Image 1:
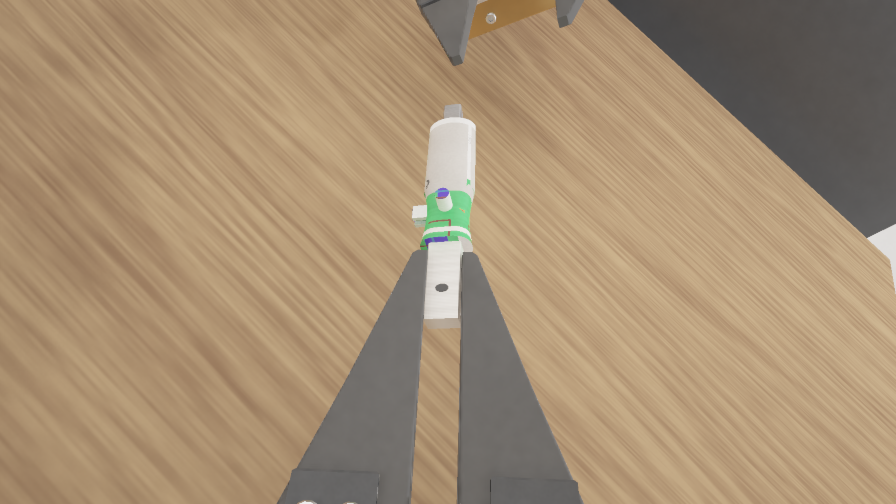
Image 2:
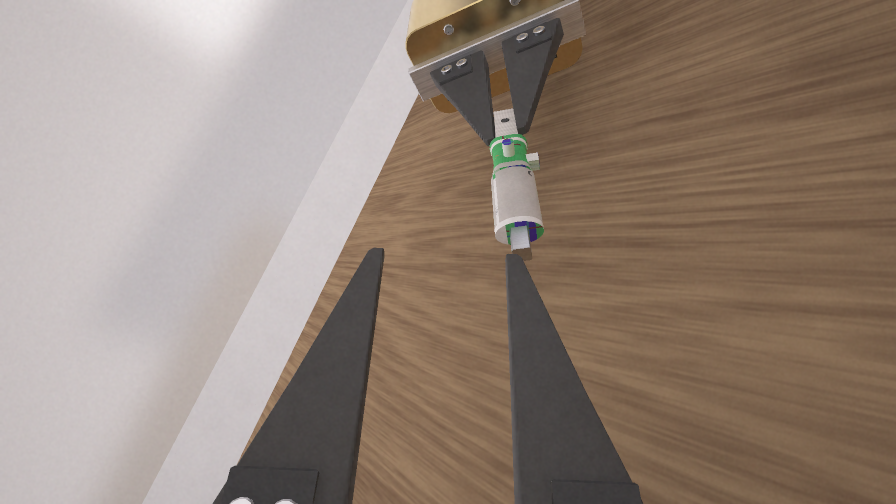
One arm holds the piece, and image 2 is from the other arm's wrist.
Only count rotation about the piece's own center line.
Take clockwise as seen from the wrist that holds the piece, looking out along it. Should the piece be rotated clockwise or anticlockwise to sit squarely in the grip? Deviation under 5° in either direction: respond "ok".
Clockwise
